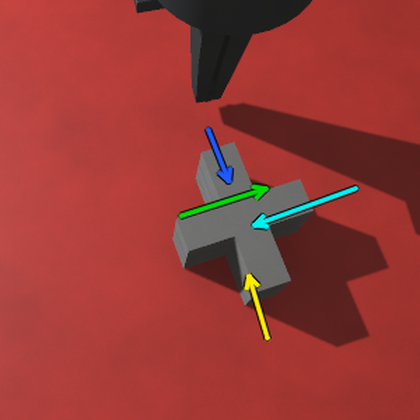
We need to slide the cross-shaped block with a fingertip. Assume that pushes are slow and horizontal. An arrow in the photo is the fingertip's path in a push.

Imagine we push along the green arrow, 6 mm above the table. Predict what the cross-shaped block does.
It slides, and turns clockwise by about 45° (seen from above).
